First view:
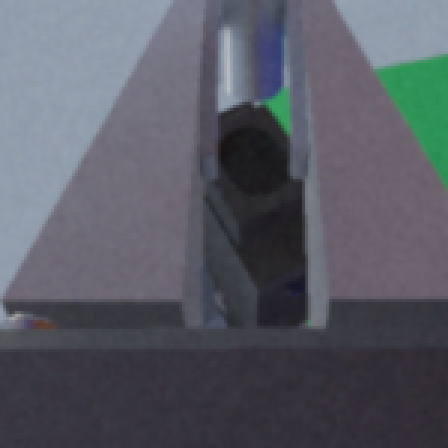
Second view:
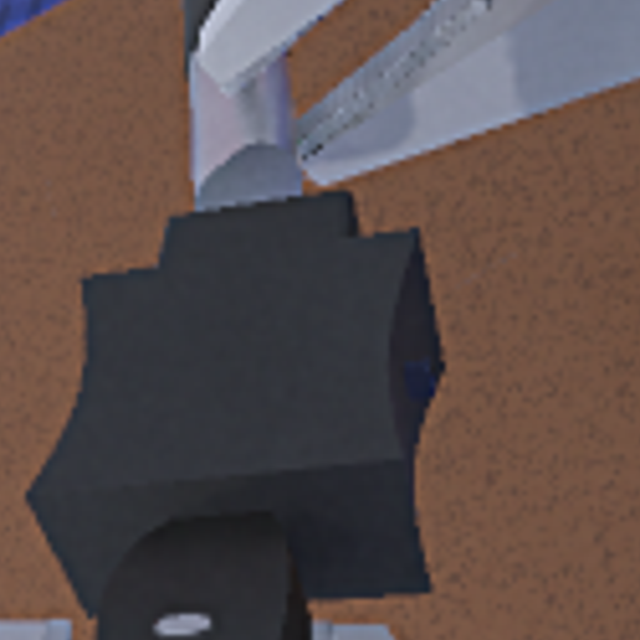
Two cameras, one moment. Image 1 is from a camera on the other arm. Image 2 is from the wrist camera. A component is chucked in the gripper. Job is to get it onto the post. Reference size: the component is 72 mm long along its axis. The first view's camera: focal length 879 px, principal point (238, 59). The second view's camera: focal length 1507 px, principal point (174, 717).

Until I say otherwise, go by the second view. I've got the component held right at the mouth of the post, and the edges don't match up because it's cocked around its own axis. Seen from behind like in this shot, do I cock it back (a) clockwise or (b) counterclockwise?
b
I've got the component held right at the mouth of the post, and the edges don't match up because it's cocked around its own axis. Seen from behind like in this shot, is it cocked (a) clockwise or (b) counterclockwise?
a
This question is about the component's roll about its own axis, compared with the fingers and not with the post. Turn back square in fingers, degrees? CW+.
+16°
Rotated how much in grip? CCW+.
+16°
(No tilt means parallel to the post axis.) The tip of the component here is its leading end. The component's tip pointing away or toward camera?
toward
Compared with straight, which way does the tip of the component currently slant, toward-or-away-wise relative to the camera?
Toward the camera
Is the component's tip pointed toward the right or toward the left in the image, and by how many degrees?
Toward the right, 9°
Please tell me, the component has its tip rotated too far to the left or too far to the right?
Too far to the right.
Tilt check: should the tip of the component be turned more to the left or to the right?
left
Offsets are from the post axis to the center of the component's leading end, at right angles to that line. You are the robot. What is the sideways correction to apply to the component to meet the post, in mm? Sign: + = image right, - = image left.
-1.8 mm
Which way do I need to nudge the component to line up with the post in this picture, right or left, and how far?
Left, 1.8 mm
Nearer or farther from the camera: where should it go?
farther
